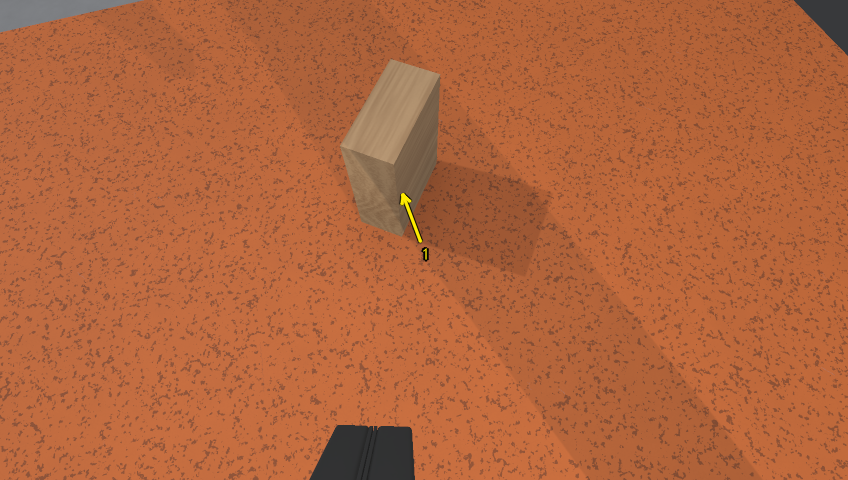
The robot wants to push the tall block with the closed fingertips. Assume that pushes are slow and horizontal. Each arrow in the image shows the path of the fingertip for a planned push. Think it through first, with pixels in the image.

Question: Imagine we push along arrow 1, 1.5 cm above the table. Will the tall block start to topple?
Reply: Center of mass: (396, 155)
Path: (420, 241) to (403, 194)
The push is 1.5 cm up, and the edge of the base is 1.6 cm past the center of mass.
Tipping takes table friction over about 1.1, and most tables have less.
Answer: No
